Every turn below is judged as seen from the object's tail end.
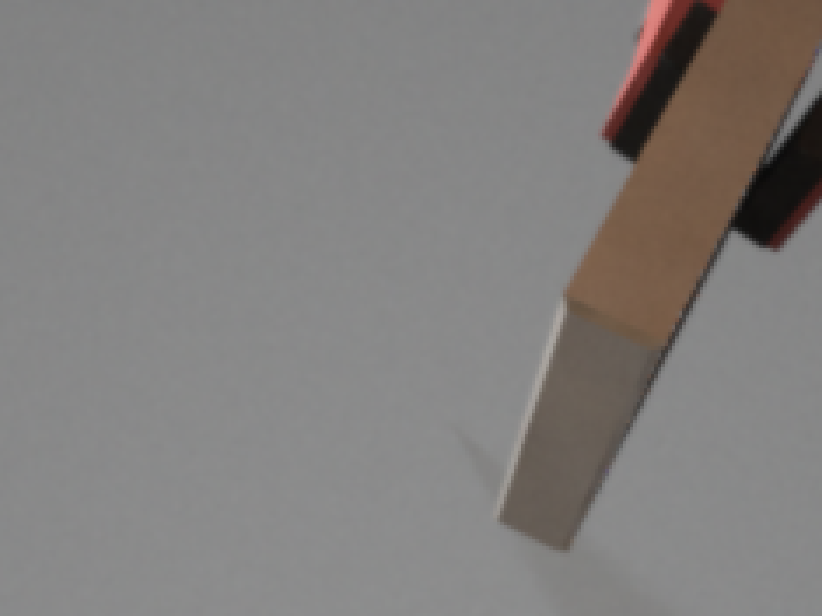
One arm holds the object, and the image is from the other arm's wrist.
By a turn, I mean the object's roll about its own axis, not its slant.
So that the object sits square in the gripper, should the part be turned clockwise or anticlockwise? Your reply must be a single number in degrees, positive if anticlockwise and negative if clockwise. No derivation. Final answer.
9

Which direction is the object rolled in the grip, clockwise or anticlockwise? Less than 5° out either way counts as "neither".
Clockwise
